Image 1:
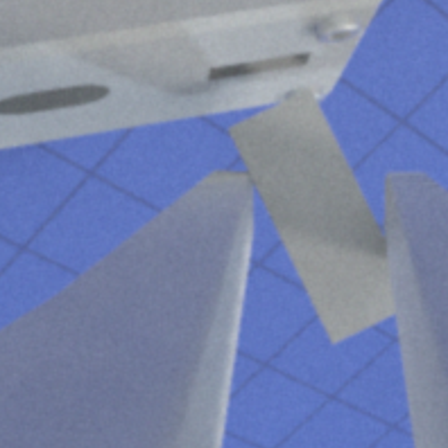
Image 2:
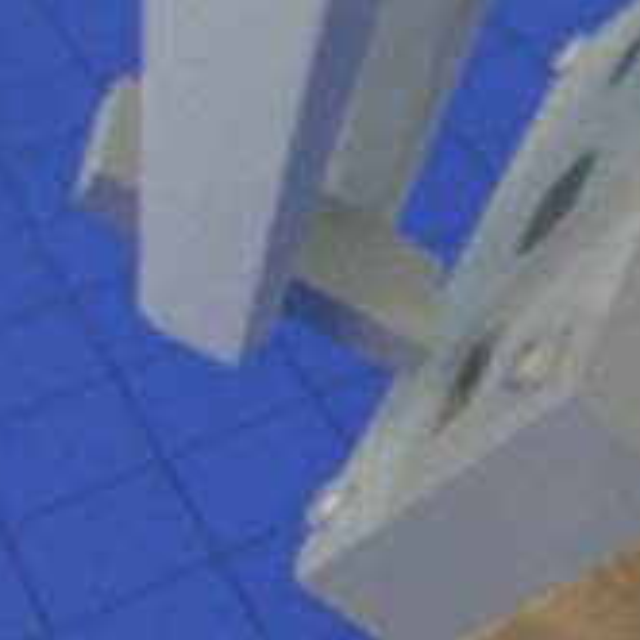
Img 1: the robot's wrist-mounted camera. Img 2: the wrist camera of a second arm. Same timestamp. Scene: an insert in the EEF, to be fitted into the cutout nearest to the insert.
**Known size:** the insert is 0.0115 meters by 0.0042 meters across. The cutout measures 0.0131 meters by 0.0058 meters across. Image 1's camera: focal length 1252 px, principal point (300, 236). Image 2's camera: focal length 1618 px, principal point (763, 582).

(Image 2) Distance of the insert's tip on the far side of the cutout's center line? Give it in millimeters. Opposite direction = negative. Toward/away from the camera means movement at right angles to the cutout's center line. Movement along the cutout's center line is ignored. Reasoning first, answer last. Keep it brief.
Image 2: tip at (426, 319), cutout at (470, 376)
Image 1: tip at (269, 111), cutout at (259, 66)
Let g be the gap along the axis, d the offset away from image 2's camera, and s the offset downward in image 2
s ≈ -1.3 mm
In image 2 it looks 6.0 mm out along the axis: 0.97 g + 0.24 d = 6.0
In image 1 it looks 0.2 mm across the axis (right is positive): -0.8 d + 0.6 s = 0.2
Solving: g = 6.5 mm, d = -1.2 mm
Final answer: -1.2

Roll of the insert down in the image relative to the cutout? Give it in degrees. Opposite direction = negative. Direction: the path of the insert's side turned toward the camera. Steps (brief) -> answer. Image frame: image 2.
Across its tip, its midline runs from (412, 332) to (440, 306)
Matched to the cutout, that would run from (412, 330) to (440, 308)
So it's rolled about 8° up in the image
Final answer: -8

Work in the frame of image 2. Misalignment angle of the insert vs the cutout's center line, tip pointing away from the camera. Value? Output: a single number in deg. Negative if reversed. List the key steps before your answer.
If it were straight, the insert would be seen about 79° from end-on
It's seen about 69° from end-on
Its back end leans 79 - 69 = 10° closer to the camera, so its tip points farther from the camera
Final answer: +10

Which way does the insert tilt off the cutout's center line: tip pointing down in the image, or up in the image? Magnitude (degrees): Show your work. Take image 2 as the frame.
Tip at (426, 319)
20 mm back along its center line: (217, 203)
If it were straight, that would be at (237, 161)
The difference has a component of 44.2 px down in the image
At about 12.28 px/mm, that's 44.2 / 12.28 = 3.6 mm
Its back end leans asin(3.6 / 20) = 10° that way, so its tip points up in the image
Final answer: 10 degrees up
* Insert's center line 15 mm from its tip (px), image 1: (321, 217)
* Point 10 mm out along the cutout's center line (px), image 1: (274, 141)
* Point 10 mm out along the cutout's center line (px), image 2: (383, 303)
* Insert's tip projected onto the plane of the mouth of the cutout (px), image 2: (482, 366)
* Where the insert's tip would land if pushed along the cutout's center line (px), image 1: (259, 62)

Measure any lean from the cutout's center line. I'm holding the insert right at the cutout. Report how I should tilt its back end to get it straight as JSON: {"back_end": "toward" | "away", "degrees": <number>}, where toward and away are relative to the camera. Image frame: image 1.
{"back_end": "toward", "degrees": 2}
